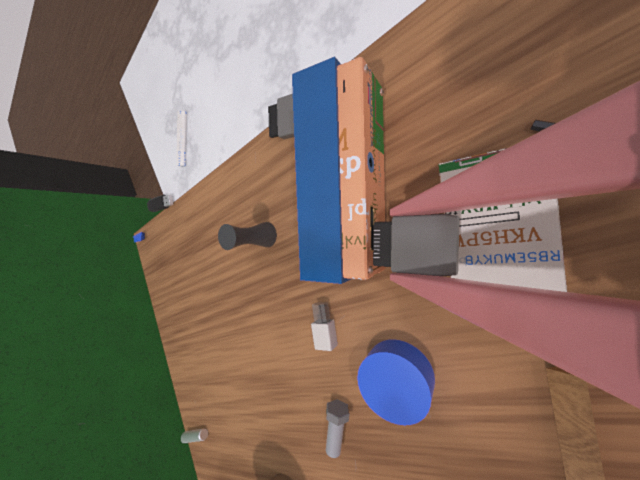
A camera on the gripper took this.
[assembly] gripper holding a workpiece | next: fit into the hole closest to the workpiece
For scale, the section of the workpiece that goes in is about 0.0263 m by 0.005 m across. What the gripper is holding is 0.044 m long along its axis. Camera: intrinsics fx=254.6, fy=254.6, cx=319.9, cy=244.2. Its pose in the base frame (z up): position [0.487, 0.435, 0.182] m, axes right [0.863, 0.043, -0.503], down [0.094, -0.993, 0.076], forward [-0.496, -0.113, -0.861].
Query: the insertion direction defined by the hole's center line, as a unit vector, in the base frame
[-1.00, -0.09, 0.00]
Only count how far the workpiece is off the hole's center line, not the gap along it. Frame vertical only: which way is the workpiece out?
Toward the bottom
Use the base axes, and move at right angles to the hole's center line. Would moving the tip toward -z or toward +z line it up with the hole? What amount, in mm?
2 mm -z
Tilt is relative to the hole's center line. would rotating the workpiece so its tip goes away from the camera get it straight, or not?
no
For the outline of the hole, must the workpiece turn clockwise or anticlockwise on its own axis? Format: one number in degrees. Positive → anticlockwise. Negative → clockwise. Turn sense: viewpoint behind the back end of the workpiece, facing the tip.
4
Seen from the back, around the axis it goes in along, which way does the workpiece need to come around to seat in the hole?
Counterclockwise
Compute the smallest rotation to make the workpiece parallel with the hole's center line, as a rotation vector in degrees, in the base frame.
[0, 5, 1]
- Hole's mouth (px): [372, 228]
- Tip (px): [374, 243]
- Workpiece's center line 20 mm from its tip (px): [408, 244]
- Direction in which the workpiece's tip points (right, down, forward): [-0.82, -0.02, 0.58]
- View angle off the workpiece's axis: 67°
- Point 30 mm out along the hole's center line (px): [425, 226]
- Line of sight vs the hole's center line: 71°
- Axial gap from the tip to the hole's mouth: 2 mm
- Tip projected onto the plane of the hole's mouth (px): [371, 243]
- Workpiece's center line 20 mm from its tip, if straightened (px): [409, 244]
